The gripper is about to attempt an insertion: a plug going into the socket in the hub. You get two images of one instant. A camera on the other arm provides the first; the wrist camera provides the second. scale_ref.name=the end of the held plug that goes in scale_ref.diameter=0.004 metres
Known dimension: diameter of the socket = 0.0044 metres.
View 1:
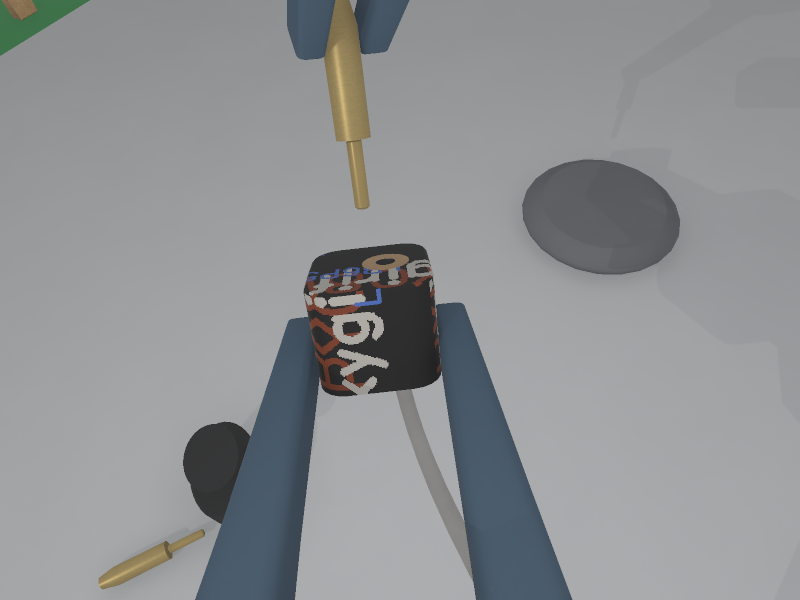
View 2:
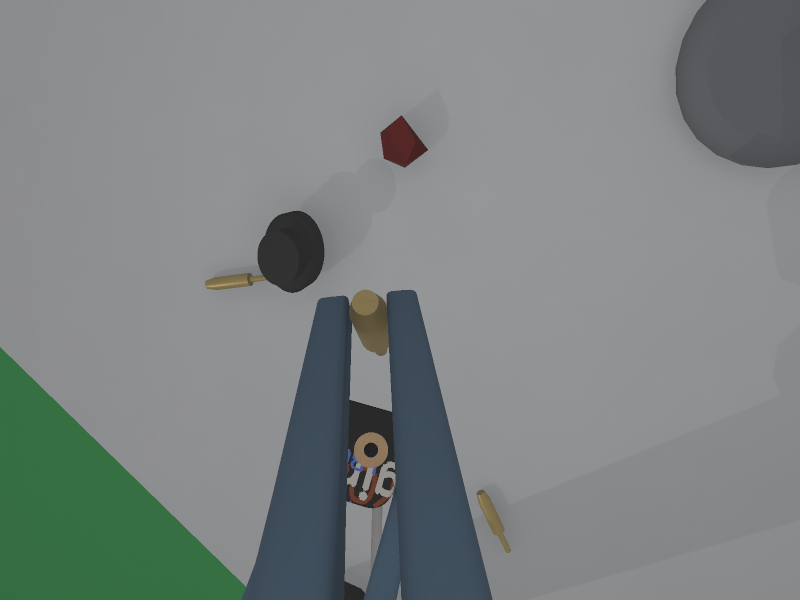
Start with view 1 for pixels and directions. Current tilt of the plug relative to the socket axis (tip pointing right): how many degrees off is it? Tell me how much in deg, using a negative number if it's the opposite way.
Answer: 0.0
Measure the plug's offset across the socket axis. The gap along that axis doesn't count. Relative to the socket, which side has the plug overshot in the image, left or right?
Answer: Left
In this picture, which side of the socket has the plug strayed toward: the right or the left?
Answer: It has strayed toward the left.
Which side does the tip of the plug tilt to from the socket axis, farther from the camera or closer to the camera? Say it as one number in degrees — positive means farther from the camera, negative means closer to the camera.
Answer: 0.0
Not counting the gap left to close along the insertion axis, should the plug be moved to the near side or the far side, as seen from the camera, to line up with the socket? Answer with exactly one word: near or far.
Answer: near
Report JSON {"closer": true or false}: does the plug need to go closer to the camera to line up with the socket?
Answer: {"closer": true}
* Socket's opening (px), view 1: (385, 261)
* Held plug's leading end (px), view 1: (362, 208)
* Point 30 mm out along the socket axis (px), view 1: (368, 118)
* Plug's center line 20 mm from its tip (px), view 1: (352, 130)
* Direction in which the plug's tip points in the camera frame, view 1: [0.10, 0.91, 0.39]
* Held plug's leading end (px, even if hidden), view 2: (381, 350)
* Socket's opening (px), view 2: (371, 450)
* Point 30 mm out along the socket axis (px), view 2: (360, 447)
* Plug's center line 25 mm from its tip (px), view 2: (374, 330)
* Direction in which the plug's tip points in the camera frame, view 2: [0.03, 0.30, 0.95]
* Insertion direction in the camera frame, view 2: [0.03, 0.30, 0.95]
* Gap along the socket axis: 5.7 mm
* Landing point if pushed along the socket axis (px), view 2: (382, 353)
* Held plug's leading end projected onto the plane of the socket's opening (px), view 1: (365, 228)
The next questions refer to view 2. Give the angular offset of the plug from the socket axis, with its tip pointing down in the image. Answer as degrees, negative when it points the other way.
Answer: 0.0
